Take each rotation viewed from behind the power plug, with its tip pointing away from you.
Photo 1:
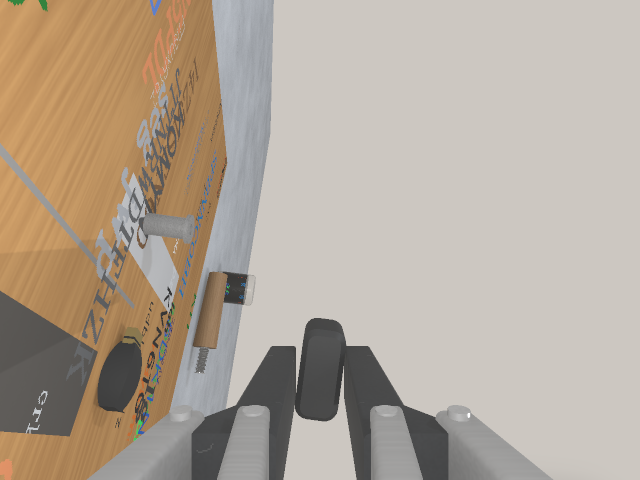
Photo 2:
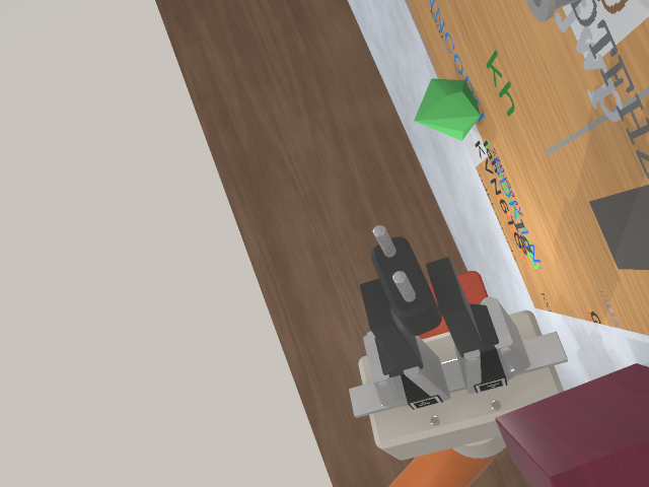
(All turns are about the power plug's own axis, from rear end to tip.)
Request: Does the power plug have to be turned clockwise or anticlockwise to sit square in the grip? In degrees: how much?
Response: 7.5 deg anticlockwise
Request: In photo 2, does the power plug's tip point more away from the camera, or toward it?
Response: Toward
